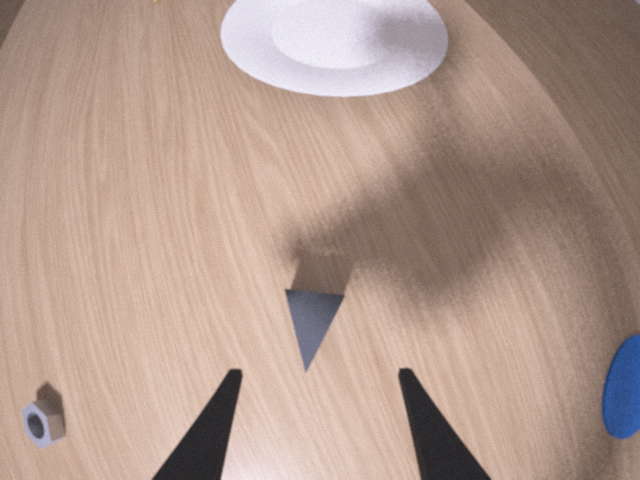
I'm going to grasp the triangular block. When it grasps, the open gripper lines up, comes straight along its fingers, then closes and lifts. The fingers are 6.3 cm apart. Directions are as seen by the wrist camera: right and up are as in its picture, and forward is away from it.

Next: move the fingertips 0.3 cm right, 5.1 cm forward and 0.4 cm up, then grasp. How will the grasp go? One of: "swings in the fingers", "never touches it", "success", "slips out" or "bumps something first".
success

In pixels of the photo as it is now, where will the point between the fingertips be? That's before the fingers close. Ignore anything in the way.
(326, 329)

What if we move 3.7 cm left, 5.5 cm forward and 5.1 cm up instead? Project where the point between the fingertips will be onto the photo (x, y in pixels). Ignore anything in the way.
(253, 243)

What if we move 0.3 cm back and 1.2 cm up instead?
(320, 348)

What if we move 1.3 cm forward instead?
(320, 362)
